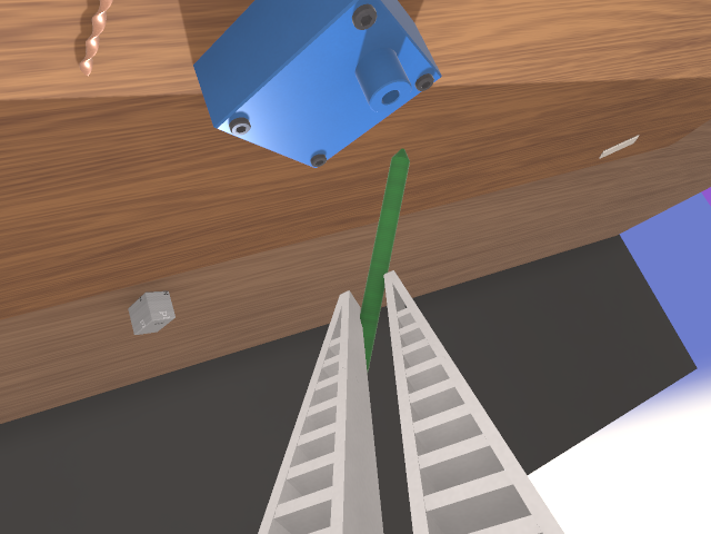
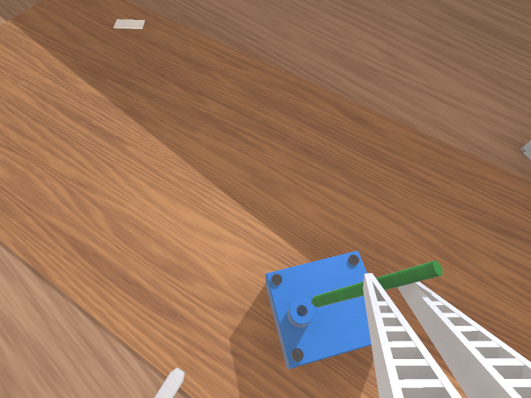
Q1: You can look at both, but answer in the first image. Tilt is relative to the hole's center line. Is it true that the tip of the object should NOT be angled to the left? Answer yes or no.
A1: no
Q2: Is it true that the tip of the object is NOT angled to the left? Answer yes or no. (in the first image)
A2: yes
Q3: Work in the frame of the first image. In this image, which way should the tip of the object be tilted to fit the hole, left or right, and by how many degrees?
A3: Left, 34 degrees
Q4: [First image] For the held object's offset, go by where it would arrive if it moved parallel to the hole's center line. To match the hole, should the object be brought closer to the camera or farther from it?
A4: Closer
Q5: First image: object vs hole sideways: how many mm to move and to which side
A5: 3.3 mm, right
